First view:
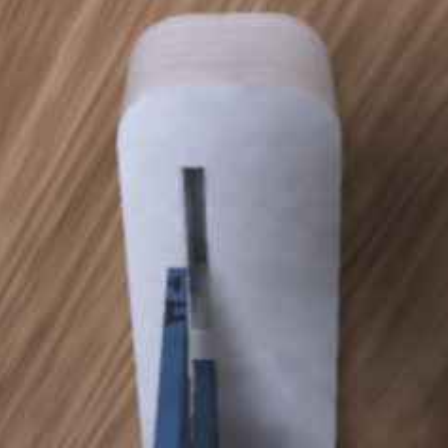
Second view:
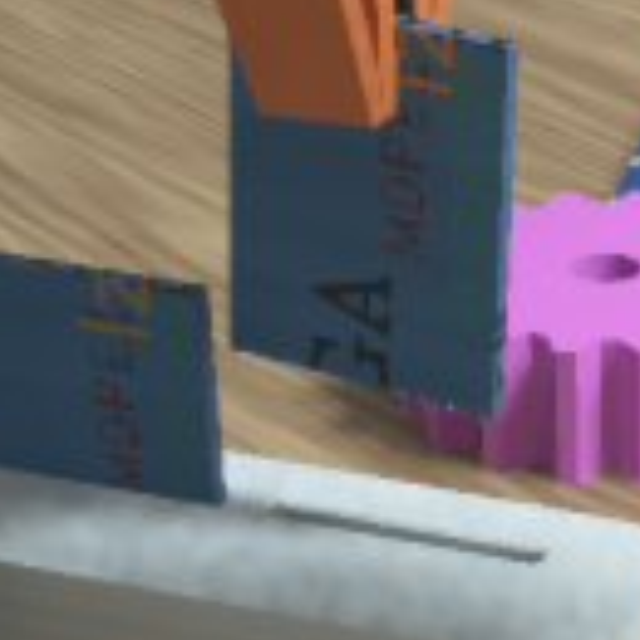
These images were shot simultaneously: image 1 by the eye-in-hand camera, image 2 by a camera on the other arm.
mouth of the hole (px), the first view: [197, 253]
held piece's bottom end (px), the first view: [179, 357]
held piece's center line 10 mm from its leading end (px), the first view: [176, 422]
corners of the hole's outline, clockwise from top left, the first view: [182, 169], [204, 169], [211, 331], [191, 331]
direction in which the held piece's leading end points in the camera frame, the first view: [-0.01, -0.38, 0.93]
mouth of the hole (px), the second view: [407, 531]
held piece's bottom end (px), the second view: [364, 379]
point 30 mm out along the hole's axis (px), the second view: [389, 196]
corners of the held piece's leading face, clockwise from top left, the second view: [228, 350], [241, 340], [502, 409], [491, 419]
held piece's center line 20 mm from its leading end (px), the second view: [369, 155]
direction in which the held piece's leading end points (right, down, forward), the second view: [-0.11, 0.83, 0.55]
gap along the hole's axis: 12.6 mm
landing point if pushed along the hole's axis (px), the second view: [373, 515]
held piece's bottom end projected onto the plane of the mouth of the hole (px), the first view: [184, 280]

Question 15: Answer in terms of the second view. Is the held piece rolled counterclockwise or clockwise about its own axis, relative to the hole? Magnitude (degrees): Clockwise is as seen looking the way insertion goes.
clockwise, 1 deg

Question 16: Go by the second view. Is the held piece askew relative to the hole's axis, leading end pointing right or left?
left

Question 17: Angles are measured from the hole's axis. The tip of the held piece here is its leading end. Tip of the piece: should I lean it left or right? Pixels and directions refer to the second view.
Right.

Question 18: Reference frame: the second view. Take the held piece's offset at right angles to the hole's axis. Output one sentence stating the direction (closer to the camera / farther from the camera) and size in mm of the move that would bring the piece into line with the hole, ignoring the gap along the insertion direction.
Move it 3.4 mm closer to the camera.

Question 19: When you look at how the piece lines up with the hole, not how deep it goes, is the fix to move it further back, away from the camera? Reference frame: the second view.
No

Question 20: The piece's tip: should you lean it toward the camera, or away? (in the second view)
toward

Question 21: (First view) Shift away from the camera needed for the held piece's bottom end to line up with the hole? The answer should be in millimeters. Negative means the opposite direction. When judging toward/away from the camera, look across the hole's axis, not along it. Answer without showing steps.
-4.1
